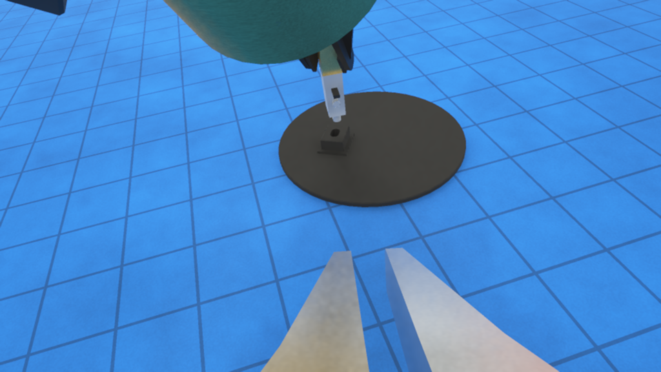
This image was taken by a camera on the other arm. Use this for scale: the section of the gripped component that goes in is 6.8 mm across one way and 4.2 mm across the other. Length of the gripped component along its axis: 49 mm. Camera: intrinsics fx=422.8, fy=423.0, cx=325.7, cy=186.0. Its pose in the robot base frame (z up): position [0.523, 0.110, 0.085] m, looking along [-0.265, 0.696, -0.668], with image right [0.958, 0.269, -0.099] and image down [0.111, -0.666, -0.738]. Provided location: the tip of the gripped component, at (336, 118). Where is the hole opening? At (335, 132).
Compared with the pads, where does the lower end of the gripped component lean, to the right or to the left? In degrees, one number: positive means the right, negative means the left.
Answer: 2
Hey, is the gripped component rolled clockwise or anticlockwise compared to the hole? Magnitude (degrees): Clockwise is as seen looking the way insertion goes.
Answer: Hard to tell from this view: probably between 3 degrees clockwise and 30 degrees anticlockwise. A closer look or another angle would help.
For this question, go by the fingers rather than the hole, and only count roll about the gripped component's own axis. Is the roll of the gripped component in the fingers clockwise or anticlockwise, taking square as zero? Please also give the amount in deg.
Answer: Can't tell exactly from this view: probably between 16 degrees anticlockwise and 49 degrees anticlockwise. I'd look again from closer, or from another side.
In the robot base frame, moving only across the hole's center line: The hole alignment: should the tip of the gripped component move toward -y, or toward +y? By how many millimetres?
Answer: 3.0 mm +y
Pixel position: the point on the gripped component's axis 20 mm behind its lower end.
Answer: (332, 83)
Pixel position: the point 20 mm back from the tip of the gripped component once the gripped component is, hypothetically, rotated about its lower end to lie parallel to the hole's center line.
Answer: (333, 84)
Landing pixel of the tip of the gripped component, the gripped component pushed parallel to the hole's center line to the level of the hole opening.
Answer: (338, 136)
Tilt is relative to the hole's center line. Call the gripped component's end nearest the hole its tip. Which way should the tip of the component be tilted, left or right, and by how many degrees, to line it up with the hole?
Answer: Left, 2 degrees
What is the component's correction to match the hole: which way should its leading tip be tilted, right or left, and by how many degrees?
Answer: Left, 2 degrees
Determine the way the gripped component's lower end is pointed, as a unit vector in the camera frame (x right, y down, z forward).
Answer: [0.13, 0.77, 0.63]
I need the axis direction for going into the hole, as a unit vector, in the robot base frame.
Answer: [0.00, 0.00, -1.00]
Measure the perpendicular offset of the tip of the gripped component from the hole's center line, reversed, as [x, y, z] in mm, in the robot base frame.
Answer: [-2.7, 3.0, 0.0]
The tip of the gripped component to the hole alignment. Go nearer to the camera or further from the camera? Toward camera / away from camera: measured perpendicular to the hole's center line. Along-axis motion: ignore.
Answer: Further
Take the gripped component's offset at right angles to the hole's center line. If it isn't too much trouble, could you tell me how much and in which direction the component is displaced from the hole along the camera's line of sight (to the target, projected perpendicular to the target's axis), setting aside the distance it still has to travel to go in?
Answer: 3.7 mm toward the camera
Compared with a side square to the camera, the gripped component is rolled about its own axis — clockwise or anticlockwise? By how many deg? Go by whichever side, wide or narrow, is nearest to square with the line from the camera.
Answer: Can't tell exactly from this view: somewhere between 6 degrees clockwise and 27 degrees anticlockwise. I'd look again from closer, or from another side.
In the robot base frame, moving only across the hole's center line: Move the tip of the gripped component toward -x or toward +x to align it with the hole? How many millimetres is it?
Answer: 2.7 mm -x
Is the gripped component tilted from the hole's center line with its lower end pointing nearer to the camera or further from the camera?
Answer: Nearer
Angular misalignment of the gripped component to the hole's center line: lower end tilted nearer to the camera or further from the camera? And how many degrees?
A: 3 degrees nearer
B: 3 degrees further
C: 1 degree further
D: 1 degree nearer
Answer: A
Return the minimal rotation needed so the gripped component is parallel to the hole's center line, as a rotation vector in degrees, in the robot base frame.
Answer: [2, 2, 0]
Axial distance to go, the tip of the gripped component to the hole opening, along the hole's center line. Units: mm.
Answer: 11.2 mm
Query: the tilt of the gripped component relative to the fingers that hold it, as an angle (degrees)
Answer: 39
